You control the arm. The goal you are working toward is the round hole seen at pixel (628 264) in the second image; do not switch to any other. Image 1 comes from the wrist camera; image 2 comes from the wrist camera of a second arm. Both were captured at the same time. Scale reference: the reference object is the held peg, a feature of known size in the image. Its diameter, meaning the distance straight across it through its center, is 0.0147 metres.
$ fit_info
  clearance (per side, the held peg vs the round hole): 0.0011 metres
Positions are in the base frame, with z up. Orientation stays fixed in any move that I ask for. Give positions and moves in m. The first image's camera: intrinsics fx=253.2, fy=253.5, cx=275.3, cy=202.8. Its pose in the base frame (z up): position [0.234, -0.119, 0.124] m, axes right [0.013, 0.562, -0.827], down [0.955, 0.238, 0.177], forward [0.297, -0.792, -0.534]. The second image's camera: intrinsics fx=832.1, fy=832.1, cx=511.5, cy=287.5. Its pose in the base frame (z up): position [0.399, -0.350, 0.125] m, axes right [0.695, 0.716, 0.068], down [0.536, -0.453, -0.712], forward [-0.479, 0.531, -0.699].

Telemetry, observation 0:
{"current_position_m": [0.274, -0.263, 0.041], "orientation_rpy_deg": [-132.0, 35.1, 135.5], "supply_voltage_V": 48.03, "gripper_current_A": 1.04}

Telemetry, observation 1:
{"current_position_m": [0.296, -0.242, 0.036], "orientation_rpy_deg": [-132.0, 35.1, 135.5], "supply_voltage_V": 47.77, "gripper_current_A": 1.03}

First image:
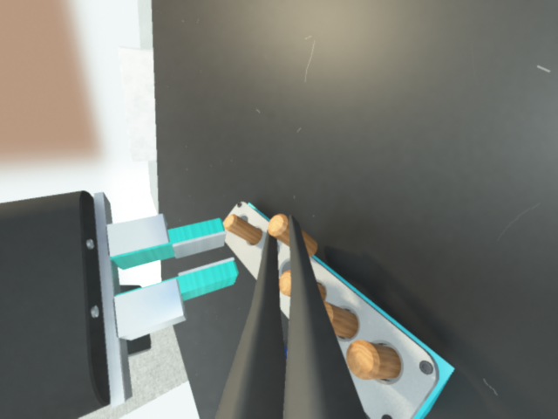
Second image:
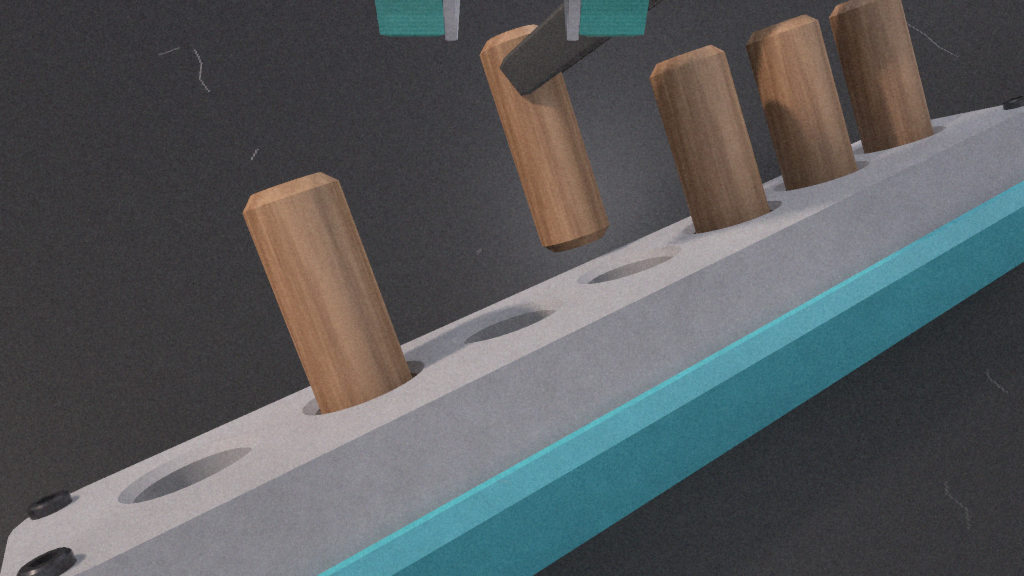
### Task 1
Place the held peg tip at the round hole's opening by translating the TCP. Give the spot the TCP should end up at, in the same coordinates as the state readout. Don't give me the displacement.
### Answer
[0.314, -0.250, 0.048]
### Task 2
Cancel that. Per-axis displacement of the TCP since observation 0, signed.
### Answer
[0.022, 0.021, -0.005]
